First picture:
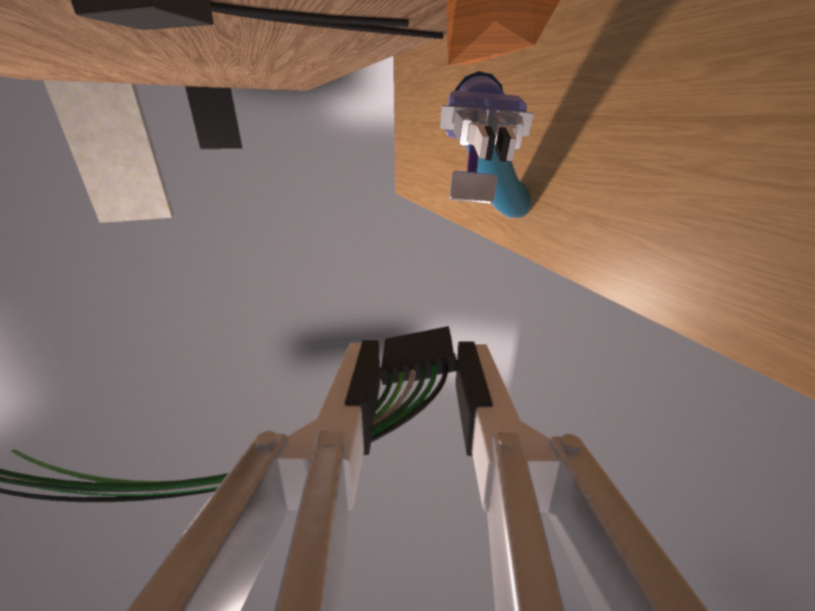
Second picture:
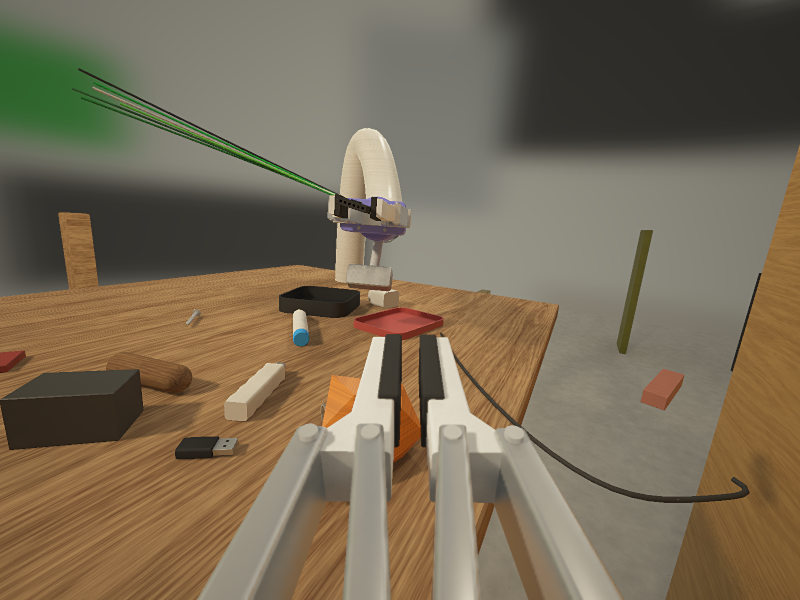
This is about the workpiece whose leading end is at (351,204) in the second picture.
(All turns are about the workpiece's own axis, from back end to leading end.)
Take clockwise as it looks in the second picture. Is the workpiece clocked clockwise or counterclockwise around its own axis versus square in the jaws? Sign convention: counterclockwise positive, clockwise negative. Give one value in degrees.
-14

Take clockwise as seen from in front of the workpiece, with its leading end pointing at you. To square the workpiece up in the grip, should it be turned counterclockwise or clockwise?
Counterclockwise

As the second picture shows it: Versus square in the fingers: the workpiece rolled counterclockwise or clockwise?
Clockwise

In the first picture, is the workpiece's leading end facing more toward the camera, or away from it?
Away

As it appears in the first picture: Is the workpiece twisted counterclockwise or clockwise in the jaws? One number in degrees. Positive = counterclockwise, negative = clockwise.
+14
